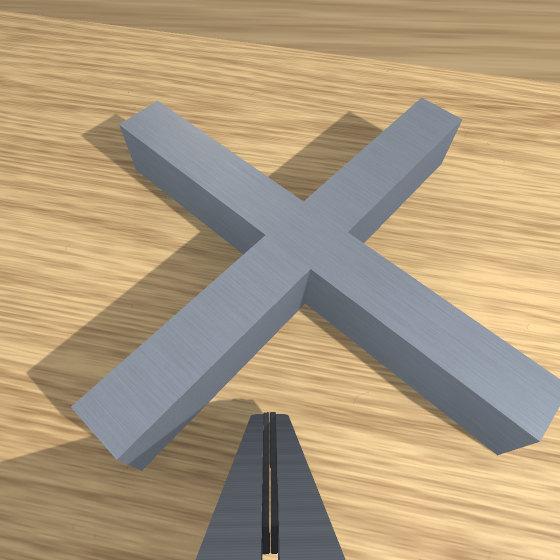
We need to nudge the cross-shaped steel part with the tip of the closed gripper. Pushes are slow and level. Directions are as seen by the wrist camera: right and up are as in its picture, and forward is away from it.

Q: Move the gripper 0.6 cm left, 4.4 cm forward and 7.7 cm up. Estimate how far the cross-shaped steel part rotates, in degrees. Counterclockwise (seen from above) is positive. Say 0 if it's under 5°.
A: -32

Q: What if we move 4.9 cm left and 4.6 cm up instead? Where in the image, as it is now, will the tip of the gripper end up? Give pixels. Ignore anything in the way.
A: (103, 268)

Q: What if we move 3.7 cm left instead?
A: (143, 424)
